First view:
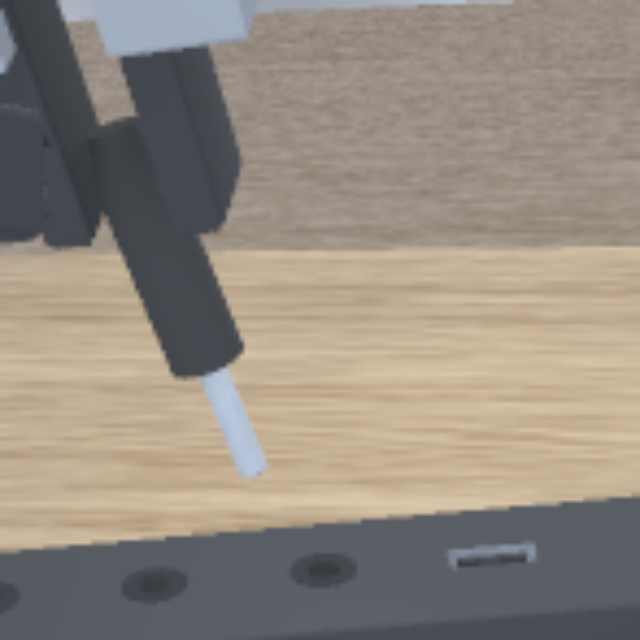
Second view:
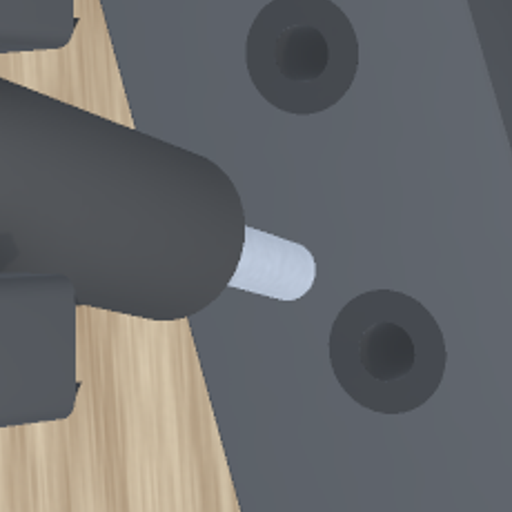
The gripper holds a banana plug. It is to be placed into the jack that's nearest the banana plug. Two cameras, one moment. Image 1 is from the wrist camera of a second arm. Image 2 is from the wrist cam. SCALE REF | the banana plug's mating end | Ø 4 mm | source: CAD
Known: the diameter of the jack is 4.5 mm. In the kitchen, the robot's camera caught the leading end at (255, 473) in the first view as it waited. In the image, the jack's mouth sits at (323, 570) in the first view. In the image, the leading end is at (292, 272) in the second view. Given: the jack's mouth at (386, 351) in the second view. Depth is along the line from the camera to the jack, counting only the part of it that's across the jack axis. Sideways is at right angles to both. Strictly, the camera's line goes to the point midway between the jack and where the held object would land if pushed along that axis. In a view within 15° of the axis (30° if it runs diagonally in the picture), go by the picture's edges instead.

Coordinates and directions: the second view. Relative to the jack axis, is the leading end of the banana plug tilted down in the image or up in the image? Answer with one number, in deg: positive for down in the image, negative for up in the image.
15
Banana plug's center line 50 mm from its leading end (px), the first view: (119, 145)
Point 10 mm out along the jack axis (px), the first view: (318, 507)
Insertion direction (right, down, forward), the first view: [0.09, 0.92, 0.38]
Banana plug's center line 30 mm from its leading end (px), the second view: (65, 203)
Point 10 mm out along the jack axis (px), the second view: (338, 376)
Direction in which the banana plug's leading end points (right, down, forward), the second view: [0.43, 0.24, 0.87]
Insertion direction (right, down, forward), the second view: [0.41, -0.02, 0.91]
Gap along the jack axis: 15.5 mm
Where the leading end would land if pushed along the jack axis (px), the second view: (372, 243)
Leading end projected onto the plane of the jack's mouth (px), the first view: (264, 570)
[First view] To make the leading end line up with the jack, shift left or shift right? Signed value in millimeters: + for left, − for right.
-8.2
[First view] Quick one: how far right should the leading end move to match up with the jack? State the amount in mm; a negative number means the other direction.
8.2
